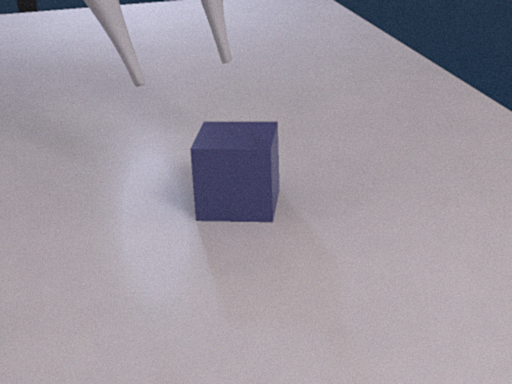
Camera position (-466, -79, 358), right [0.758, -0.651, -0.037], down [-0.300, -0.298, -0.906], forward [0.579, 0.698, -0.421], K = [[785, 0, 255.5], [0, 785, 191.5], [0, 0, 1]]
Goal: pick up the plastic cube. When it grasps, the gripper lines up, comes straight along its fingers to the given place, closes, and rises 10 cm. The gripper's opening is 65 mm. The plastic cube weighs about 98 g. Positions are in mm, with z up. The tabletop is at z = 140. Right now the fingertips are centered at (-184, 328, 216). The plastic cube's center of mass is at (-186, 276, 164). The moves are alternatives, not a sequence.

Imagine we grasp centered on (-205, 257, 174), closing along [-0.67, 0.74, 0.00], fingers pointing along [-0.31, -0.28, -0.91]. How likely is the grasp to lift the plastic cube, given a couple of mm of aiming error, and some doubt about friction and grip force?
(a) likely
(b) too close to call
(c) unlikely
a

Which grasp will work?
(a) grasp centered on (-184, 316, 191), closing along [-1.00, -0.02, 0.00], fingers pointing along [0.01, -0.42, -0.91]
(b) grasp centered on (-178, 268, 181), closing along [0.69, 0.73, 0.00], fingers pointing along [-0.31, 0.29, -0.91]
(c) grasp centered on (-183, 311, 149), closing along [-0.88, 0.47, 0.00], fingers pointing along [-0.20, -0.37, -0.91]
(b)

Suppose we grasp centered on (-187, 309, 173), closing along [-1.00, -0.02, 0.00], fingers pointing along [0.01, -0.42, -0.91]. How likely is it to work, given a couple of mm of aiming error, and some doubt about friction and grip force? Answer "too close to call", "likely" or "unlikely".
unlikely

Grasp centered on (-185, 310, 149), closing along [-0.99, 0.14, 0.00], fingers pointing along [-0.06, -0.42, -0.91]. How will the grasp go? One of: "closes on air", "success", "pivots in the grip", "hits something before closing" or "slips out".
slips out

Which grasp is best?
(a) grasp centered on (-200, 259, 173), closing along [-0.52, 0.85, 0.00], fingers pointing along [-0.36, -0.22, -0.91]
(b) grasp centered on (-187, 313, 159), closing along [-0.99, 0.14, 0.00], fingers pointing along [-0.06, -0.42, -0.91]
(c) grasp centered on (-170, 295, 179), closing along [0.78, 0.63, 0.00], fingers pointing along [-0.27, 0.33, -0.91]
(a)

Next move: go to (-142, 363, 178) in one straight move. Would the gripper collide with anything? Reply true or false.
false

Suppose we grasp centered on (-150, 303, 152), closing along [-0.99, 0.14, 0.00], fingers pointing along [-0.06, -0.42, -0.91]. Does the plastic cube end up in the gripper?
No.

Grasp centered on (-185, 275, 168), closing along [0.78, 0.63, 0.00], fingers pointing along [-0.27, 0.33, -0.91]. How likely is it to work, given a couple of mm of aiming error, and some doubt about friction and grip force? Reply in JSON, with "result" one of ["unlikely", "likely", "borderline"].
{"result": "likely"}

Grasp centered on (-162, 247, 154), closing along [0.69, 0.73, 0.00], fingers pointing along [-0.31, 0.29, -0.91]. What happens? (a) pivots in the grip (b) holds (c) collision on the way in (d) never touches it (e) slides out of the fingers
d
